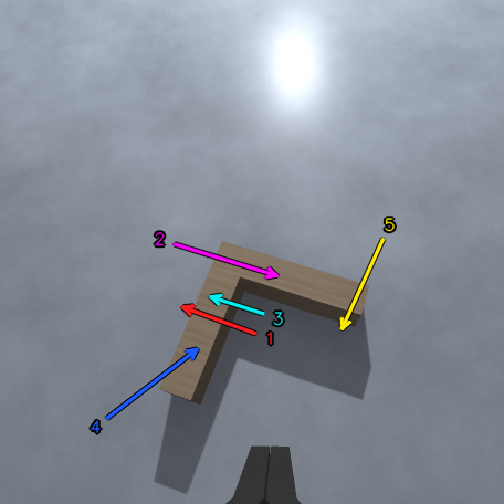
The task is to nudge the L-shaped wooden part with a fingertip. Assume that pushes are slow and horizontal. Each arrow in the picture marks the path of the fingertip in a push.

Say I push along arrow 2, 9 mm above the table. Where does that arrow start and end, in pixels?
From (174, 244) to (276, 275)

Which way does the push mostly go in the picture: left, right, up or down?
right

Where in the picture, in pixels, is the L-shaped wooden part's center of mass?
(252, 306)

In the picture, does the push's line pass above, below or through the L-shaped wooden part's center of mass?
Above it

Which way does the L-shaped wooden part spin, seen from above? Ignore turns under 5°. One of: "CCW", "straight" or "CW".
CW
